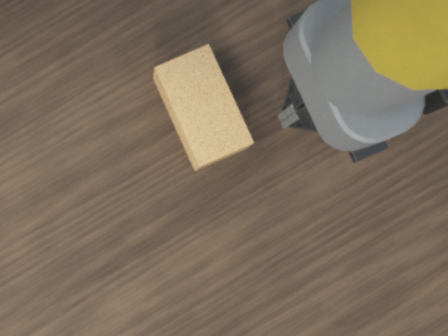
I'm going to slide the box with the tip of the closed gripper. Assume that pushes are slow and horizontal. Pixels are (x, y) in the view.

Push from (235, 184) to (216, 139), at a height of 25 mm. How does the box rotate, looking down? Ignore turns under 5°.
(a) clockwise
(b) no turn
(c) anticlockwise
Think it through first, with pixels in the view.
In the view, it goes mostly up.
The center of mass is at (201, 109).
The push's line passes through the center of mass.
Pushing up, through the center of mass, slides it with almost no turn.
Answer: b
